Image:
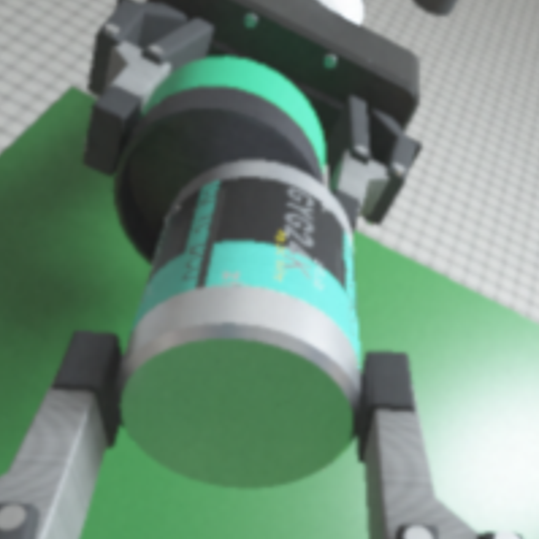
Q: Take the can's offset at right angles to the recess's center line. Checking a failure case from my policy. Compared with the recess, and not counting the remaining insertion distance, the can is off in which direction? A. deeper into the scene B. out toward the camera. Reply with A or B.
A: A
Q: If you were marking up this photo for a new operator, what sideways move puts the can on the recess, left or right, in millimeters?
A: Left, 12.9 mm
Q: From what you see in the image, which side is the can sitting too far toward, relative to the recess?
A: The right
